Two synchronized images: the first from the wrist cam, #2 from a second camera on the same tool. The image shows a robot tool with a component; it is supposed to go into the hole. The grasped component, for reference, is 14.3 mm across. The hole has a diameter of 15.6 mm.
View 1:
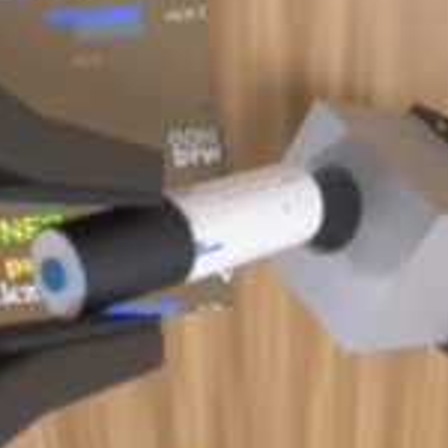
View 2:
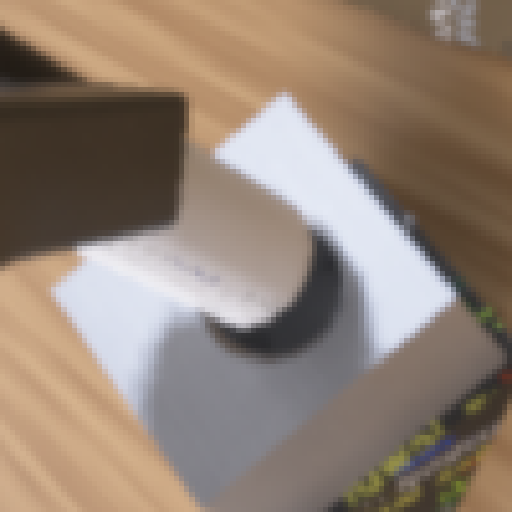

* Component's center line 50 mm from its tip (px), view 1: (56, 273)
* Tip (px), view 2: (254, 258)
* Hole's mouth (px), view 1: (324, 207)
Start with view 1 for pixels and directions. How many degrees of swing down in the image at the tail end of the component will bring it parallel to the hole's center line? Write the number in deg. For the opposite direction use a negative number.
-14.0
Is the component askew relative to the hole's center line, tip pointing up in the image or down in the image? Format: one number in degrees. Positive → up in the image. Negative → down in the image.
+14.0
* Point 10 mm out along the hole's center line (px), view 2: (241, 258)
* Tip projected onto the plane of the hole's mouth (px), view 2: (278, 278)
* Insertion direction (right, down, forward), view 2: [0.36, 0.36, 0.86]
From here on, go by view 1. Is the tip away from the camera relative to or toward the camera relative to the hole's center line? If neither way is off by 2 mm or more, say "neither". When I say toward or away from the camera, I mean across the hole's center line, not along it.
neither
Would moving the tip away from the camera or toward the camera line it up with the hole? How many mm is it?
Toward, 1 mm
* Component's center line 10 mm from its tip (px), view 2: (201, 230)
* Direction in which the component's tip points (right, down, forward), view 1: [0.71, -0.22, 0.66]
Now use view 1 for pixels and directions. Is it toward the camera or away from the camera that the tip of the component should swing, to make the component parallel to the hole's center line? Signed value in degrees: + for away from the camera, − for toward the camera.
-1.9
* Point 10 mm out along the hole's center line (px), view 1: (286, 205)
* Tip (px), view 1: (291, 202)
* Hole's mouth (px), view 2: (271, 283)
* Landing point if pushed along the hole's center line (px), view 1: (322, 204)
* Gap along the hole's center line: 8 mm
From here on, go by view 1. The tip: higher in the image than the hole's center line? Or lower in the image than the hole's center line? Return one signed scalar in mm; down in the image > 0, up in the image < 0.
-1
